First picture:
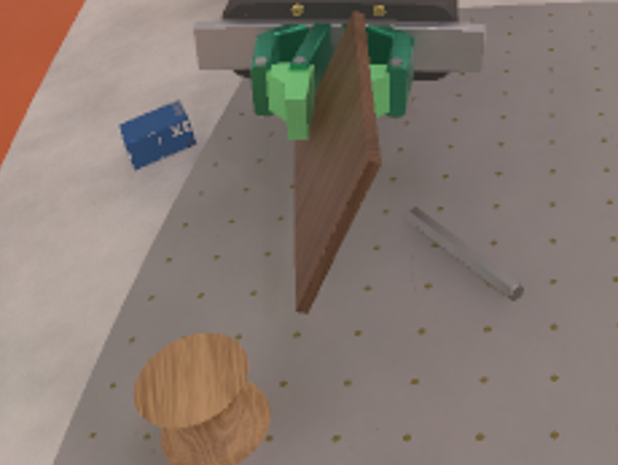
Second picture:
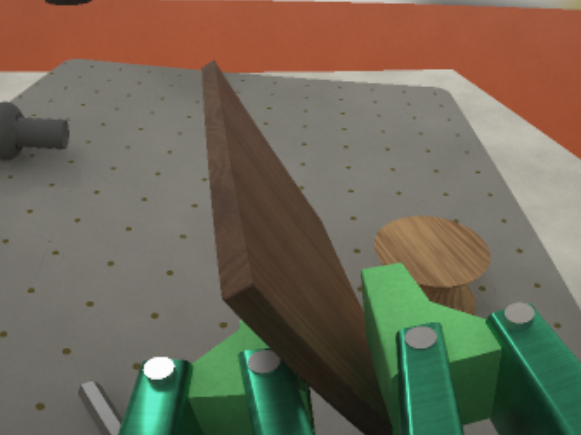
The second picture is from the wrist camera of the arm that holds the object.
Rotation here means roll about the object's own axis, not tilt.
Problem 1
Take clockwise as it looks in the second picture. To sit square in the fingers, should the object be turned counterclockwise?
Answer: no

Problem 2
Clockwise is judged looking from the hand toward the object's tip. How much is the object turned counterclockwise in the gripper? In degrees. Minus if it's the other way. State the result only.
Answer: +22.9

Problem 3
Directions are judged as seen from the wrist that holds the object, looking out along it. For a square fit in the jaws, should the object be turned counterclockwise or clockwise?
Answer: clockwise
